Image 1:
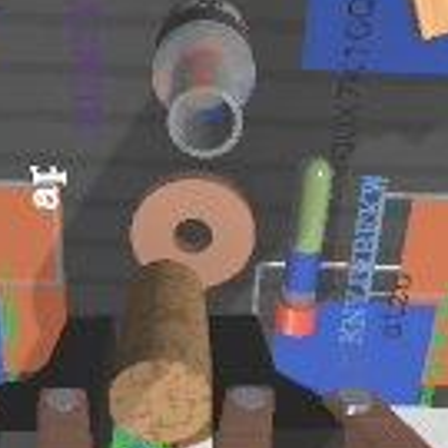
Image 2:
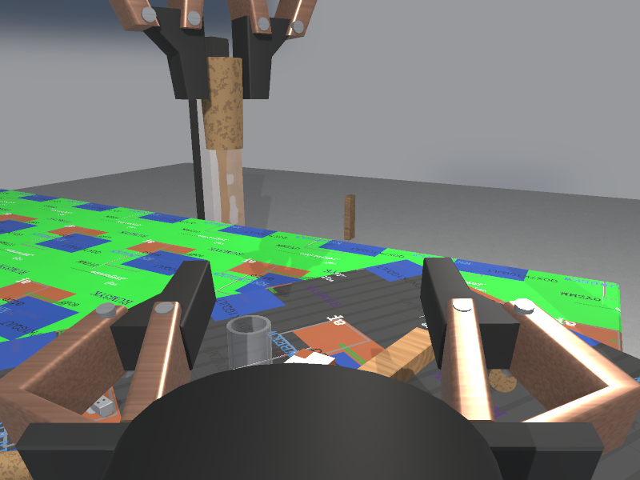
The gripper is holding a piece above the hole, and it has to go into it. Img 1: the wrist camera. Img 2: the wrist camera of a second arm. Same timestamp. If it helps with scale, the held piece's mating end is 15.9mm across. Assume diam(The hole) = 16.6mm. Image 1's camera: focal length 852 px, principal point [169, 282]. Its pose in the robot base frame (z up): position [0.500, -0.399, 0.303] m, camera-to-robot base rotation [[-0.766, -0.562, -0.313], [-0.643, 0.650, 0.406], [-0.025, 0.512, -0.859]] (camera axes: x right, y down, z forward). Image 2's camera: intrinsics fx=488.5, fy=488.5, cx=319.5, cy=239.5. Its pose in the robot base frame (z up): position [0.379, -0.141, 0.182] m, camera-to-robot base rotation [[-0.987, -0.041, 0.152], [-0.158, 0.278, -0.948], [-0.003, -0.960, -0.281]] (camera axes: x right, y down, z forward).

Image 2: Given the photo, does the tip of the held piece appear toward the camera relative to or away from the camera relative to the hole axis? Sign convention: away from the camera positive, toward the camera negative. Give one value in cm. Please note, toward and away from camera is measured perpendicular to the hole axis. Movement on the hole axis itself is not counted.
-0.72
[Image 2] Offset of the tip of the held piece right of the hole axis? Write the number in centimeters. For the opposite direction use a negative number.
-0.62
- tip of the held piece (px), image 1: [166, 292]
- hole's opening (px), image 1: [205, 122]
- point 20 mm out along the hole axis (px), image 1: [206, 150]
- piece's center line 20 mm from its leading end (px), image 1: [162, 352]
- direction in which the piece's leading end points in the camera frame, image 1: [0.02, -0.51, 0.86]
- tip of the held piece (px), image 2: [224, 148]
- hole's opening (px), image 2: [248, 324]
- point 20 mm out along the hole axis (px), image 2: [246, 284]
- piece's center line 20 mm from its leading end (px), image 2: [221, 96]
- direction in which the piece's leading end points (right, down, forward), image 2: [0.00, 0.96, 0.28]
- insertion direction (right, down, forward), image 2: [0.00, 0.96, 0.28]
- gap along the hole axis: 8.15 cm
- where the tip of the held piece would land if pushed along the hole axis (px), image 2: [235, 332]
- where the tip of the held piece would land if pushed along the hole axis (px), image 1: [174, 137]
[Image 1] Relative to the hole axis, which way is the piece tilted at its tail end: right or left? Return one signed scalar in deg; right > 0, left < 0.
0
